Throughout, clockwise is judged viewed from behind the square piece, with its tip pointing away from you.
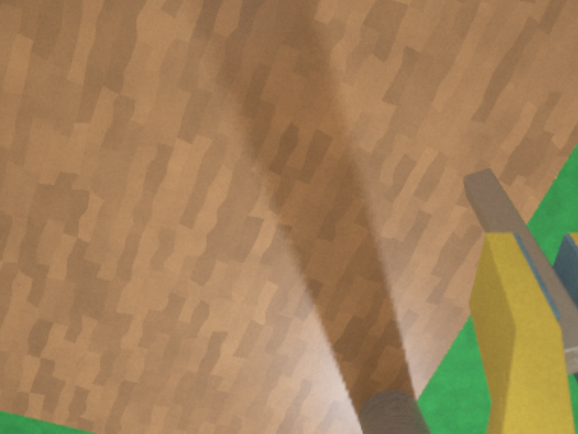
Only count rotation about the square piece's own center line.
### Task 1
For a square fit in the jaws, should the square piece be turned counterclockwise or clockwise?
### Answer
Clockwise
